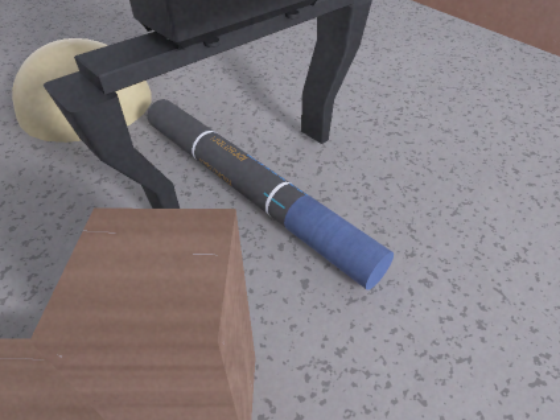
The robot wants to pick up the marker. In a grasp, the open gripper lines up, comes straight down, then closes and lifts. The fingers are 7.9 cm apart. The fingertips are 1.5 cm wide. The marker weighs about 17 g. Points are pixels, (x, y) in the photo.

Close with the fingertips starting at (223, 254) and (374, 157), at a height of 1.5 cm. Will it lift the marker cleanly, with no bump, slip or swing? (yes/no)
no
